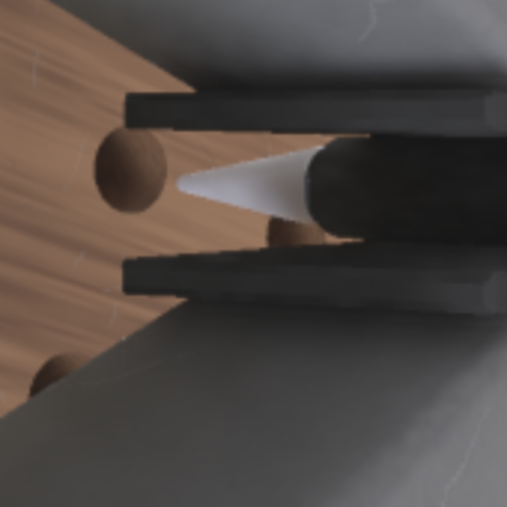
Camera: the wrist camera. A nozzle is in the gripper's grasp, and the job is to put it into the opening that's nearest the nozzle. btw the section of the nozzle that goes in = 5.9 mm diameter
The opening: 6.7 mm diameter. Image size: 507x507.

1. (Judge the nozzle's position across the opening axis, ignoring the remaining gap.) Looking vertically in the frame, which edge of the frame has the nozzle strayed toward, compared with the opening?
The bottom edge

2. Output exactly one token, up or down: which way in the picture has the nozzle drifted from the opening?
down

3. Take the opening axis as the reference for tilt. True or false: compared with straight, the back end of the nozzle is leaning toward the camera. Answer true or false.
false

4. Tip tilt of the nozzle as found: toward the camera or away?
As found, the tip is tilted 3° toward the camera.
